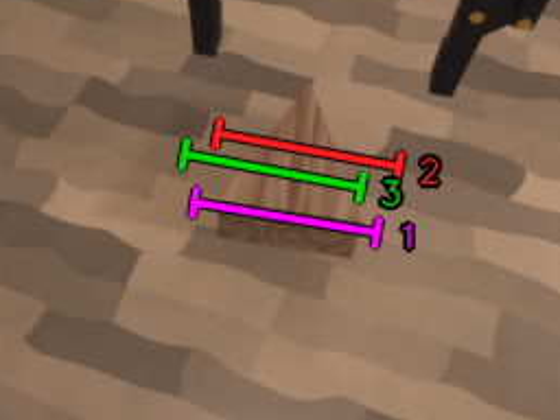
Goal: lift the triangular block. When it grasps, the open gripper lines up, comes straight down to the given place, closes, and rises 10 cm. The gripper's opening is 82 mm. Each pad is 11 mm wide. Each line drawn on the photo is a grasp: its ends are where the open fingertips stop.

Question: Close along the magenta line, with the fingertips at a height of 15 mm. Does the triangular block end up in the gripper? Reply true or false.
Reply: true
